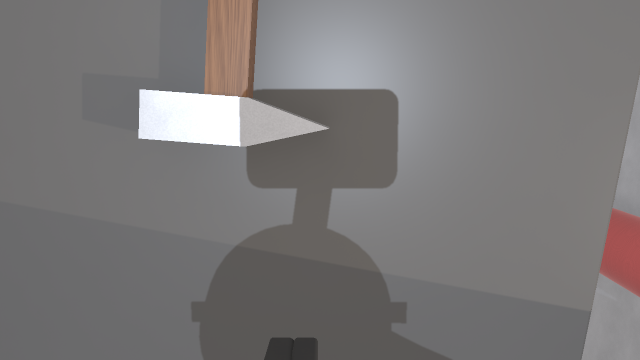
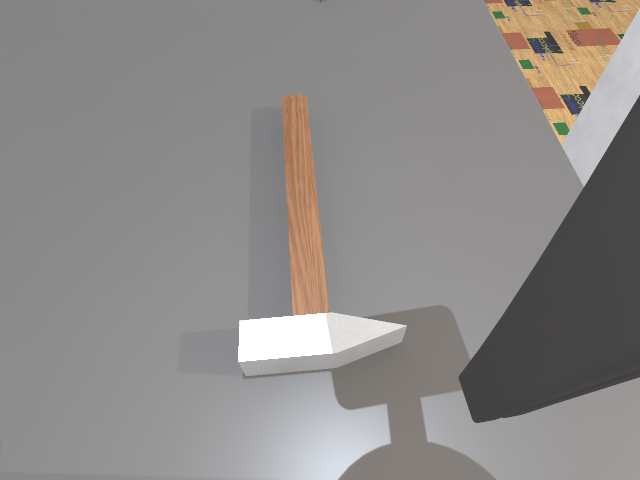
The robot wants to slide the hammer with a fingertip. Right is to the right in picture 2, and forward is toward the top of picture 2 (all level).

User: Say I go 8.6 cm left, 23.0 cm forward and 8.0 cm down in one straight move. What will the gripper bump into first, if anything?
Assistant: Nothing
